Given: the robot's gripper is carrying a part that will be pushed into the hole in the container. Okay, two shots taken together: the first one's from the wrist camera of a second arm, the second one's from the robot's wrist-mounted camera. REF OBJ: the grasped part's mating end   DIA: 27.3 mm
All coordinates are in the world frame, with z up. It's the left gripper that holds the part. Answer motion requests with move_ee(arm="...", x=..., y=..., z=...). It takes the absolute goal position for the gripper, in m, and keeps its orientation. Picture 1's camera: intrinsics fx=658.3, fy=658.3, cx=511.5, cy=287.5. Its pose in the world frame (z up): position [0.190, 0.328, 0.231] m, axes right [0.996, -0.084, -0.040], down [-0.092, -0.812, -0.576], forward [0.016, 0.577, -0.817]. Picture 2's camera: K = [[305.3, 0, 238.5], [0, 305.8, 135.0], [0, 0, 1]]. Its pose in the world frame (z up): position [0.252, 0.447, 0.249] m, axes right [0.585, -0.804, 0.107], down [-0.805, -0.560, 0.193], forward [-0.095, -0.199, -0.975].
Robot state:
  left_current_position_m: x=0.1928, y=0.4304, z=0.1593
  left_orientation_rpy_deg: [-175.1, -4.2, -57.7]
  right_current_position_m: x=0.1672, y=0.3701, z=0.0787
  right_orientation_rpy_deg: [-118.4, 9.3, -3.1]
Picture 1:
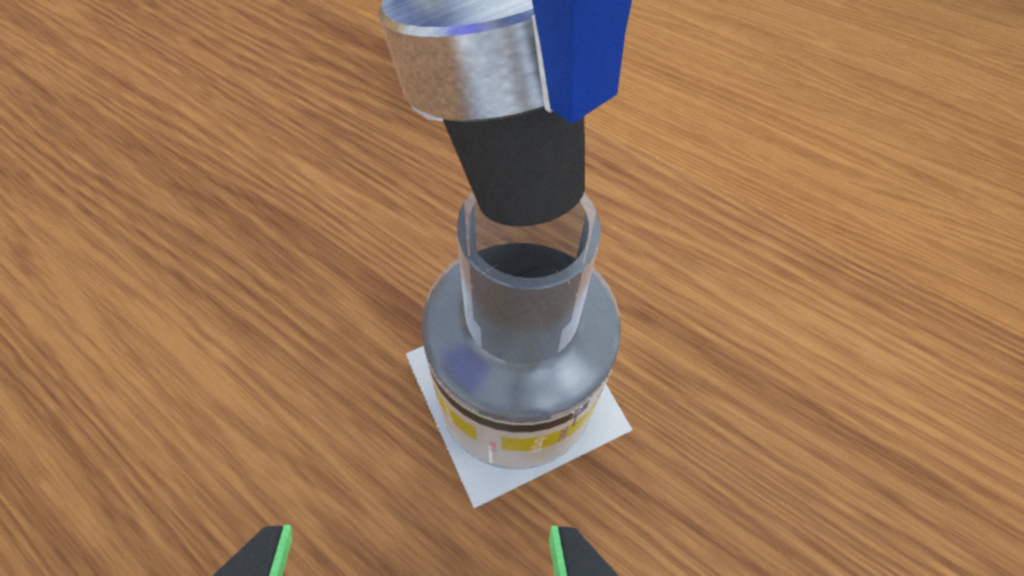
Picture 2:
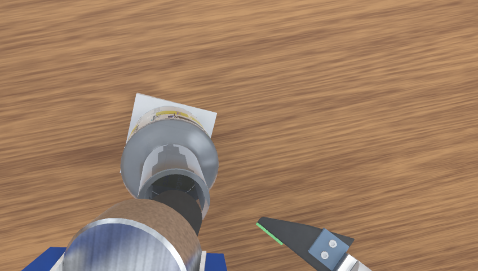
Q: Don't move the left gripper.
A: move_ee(arm="left", x=0.1928, y=0.4304, z=0.1593)
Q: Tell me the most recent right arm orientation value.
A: [-118.4, 9.3, -3.1]
